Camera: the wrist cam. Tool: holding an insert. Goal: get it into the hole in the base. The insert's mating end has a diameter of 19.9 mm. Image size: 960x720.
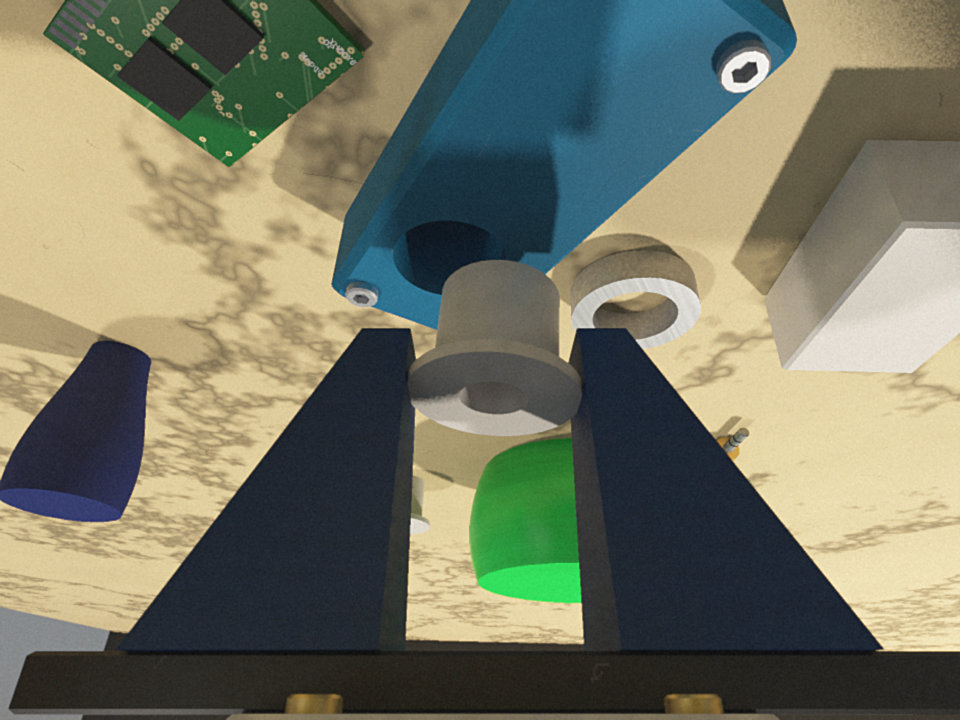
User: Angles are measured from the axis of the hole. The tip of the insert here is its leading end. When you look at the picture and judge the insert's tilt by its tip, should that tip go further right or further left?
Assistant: The tip should go further left.

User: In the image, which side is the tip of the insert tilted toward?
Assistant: Right

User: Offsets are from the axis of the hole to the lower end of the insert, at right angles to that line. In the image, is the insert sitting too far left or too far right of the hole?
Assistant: Right

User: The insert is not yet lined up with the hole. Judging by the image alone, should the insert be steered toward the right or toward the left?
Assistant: Toward the left
